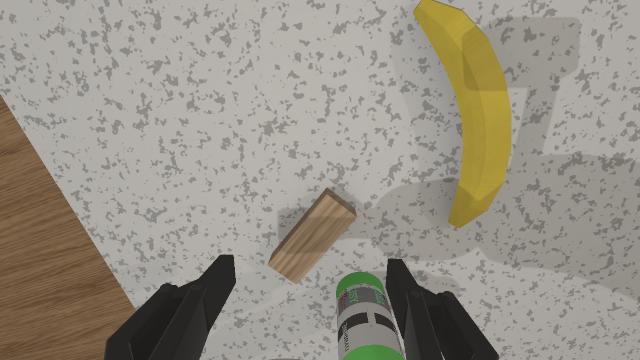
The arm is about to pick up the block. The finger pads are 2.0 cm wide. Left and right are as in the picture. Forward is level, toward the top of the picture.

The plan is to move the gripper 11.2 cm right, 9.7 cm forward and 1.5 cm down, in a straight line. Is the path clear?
Yes

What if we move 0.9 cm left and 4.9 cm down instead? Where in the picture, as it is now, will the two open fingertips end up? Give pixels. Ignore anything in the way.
(245, 232) and (361, 234)

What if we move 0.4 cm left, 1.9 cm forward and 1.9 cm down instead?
(235, 226) and (375, 229)

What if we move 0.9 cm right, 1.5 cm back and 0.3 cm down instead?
(252, 286) and (398, 291)

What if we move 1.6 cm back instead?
(237, 292) and (384, 296)
